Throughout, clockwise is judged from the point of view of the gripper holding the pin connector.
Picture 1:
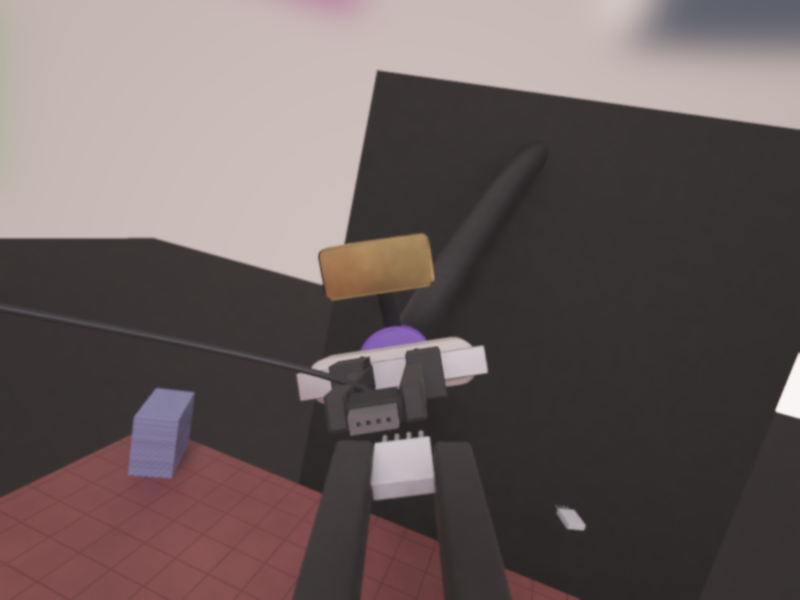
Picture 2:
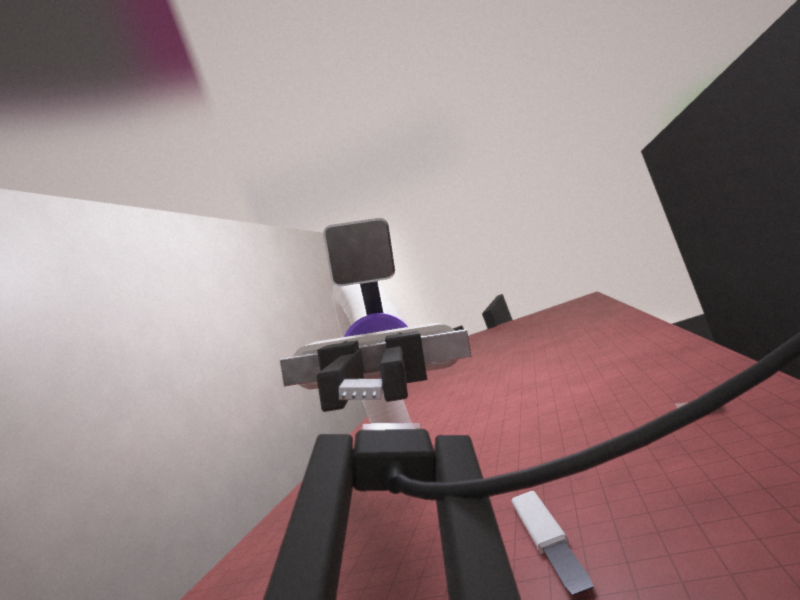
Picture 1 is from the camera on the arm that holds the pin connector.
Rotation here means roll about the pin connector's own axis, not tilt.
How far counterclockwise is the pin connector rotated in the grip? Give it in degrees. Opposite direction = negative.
8.3
